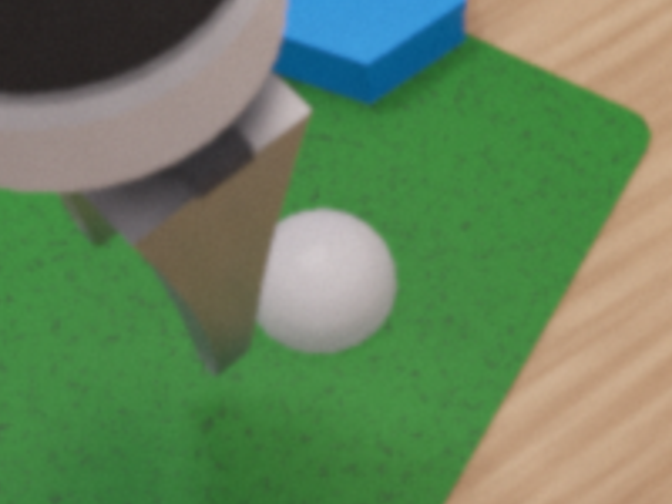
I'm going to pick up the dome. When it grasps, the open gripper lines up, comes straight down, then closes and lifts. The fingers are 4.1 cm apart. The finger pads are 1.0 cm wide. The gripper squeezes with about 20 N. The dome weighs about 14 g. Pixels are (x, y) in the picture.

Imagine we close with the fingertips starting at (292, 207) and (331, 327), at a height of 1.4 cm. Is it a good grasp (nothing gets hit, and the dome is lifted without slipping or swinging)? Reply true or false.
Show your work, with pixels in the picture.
Way in: clear.
The fingers overlap it by 0.8 cm from their tips.
They meet a corner or a slope.
That's too steep for friction to hold.
Answer: false
